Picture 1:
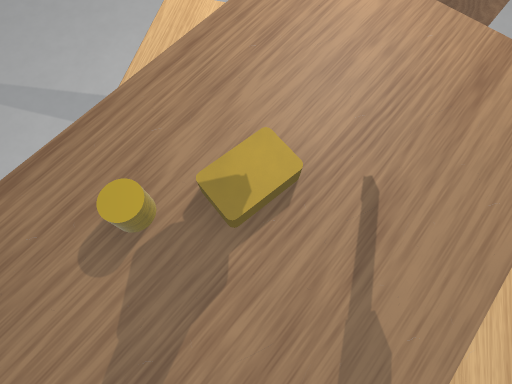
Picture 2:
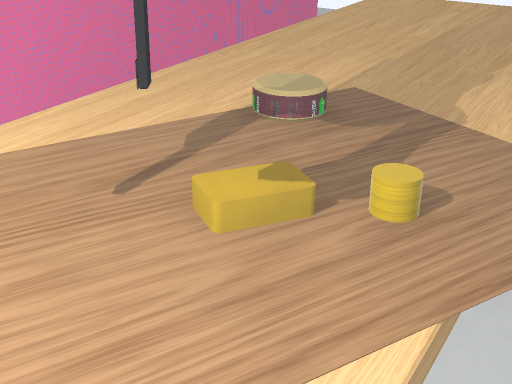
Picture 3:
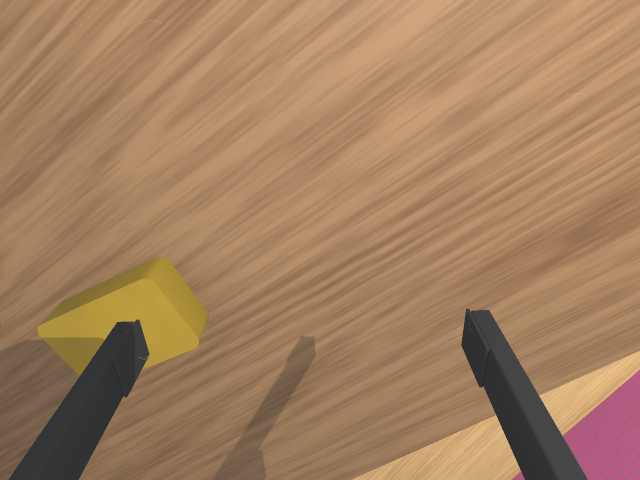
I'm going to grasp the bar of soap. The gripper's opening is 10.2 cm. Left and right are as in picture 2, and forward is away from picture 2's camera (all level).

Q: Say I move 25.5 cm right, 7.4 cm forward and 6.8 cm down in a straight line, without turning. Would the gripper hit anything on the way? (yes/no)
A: no
